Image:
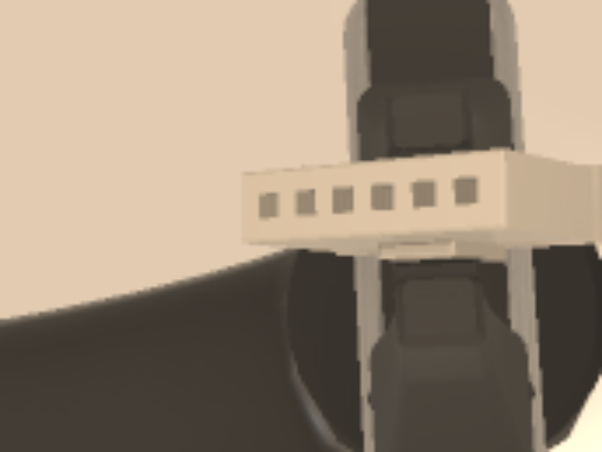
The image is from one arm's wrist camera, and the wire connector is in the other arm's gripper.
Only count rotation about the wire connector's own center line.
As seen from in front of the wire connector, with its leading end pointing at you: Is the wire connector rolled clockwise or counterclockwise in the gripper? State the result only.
Clockwise
